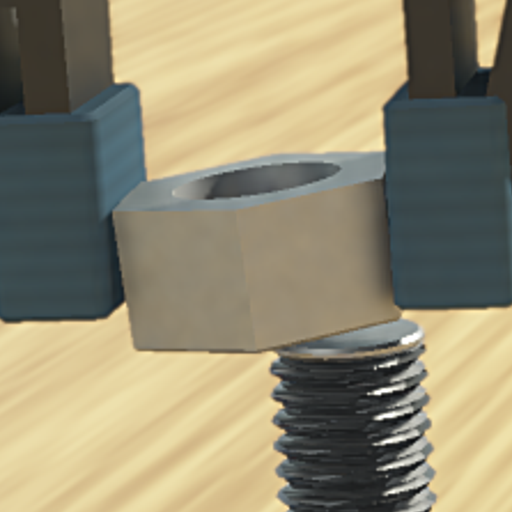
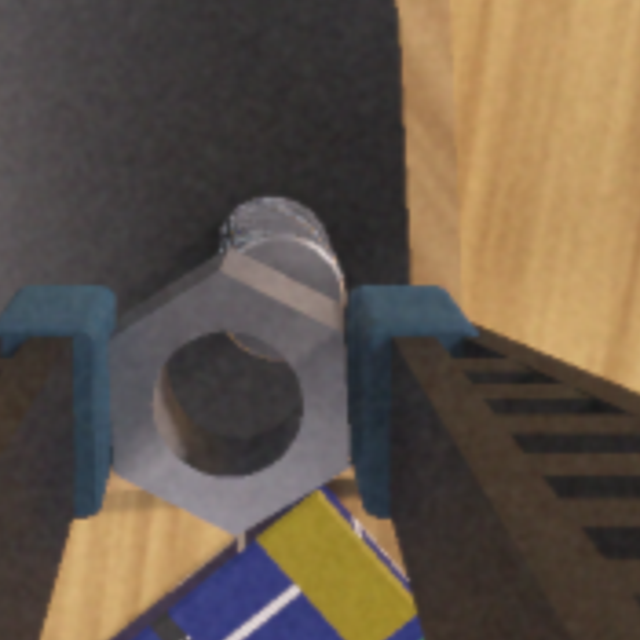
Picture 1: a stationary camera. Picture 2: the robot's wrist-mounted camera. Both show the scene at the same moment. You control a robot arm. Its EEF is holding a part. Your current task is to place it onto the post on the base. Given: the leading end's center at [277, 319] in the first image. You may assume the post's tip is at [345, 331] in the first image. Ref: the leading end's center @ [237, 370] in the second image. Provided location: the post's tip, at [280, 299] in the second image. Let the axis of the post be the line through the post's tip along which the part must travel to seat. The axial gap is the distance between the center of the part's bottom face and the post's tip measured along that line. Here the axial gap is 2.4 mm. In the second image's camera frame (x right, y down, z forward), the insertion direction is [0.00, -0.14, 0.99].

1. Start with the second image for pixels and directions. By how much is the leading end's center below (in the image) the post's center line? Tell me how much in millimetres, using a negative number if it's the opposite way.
5.9
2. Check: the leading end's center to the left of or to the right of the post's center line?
left
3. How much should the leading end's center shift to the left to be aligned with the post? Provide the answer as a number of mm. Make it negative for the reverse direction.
-3.9
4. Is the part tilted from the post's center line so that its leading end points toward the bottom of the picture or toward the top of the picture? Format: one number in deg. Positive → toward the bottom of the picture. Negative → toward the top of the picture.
0
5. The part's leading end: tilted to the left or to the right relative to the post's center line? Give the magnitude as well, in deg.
right, 4°
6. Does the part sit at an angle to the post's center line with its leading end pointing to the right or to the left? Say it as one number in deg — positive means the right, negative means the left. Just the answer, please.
4
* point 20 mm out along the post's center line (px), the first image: [327, 62]
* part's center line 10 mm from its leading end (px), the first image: [256, 183]
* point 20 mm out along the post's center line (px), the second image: [290, 357]
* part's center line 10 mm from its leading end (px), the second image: [227, 404]
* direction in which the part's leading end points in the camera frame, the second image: [0.08, -0.14, 0.99]
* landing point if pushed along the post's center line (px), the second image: [236, 363]
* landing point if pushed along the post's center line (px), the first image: [279, 351]
